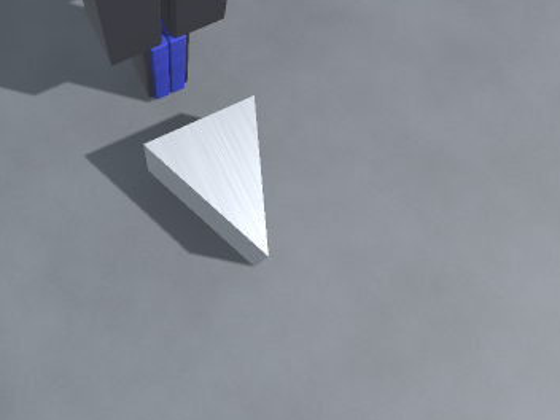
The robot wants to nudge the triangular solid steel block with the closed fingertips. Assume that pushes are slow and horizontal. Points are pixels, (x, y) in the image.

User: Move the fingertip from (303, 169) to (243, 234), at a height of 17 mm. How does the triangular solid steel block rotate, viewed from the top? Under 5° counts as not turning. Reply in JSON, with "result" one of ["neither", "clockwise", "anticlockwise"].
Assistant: {"result": "clockwise"}
